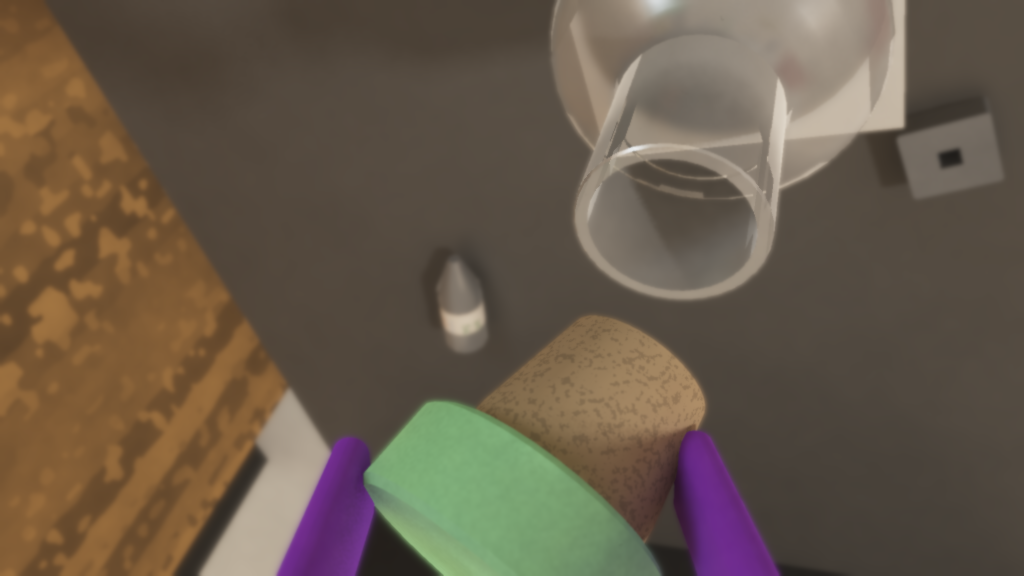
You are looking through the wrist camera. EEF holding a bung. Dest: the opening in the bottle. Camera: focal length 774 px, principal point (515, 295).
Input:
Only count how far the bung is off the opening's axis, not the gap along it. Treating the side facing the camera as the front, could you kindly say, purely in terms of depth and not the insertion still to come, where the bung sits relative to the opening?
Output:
Behind it
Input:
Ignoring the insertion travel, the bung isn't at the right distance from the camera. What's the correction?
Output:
Bring it closer to the camera.
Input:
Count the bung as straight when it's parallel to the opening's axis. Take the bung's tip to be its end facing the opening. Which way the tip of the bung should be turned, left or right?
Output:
It should be turned to the left.
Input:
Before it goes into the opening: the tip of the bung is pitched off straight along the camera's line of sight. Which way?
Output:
Toward the lens
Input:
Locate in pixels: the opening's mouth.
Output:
(669, 229)
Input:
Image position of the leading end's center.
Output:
(635, 371)
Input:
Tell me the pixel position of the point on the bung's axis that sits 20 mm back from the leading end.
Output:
(554, 478)
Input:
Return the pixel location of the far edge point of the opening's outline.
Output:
(655, 287)
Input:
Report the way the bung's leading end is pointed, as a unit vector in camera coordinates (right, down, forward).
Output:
[0.61, -0.68, 0.41]
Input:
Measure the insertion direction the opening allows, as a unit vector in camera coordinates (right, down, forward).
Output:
[0.29, -0.69, 0.67]
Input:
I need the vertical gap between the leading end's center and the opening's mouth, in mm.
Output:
30.7
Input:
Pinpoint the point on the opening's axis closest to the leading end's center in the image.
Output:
(636, 364)
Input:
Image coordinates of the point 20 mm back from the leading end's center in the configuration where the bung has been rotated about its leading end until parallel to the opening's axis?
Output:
(606, 489)
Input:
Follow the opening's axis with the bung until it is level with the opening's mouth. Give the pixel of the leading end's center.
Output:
(668, 236)
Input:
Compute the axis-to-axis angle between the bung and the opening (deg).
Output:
24
